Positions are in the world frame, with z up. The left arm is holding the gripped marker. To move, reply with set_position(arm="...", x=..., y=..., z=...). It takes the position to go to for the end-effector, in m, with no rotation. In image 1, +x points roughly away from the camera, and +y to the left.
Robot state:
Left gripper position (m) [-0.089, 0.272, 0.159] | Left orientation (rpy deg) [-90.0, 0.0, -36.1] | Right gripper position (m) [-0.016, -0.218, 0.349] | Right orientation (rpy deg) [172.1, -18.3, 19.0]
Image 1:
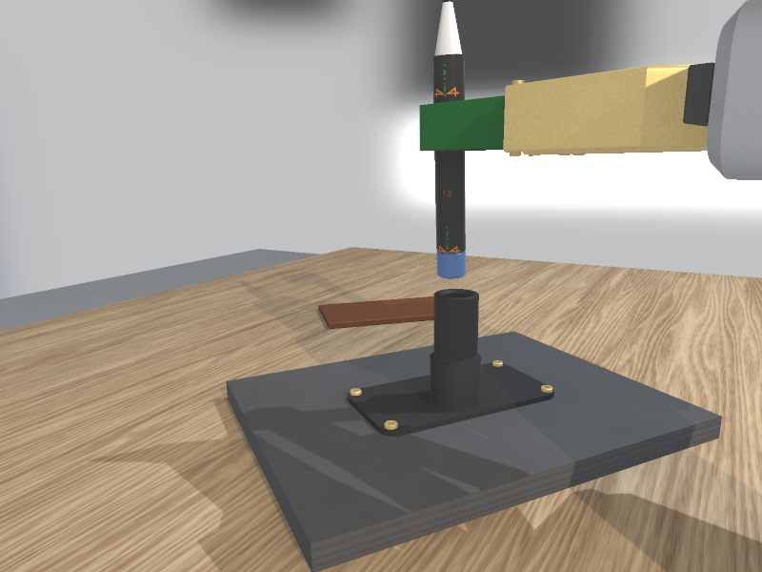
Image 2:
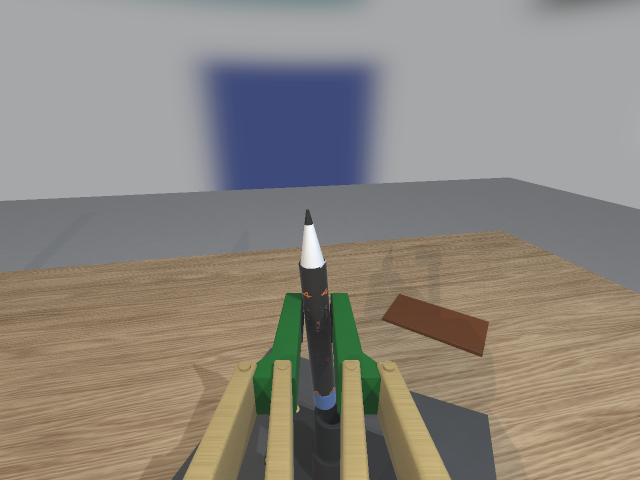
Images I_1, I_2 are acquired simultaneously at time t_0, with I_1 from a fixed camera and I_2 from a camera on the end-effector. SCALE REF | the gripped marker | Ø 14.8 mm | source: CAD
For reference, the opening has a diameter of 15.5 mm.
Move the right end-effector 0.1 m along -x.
set_position(arm="right", x=-0.116, y=-0.218, z=0.349)

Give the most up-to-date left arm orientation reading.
[-90.0, 0.0, -36.1]
